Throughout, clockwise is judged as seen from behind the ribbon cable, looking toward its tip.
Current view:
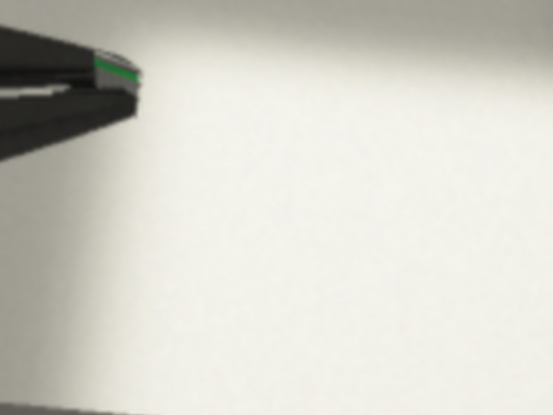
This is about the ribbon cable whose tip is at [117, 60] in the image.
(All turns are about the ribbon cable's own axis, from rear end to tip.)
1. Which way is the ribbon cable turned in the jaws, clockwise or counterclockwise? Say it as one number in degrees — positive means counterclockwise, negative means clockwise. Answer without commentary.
+15
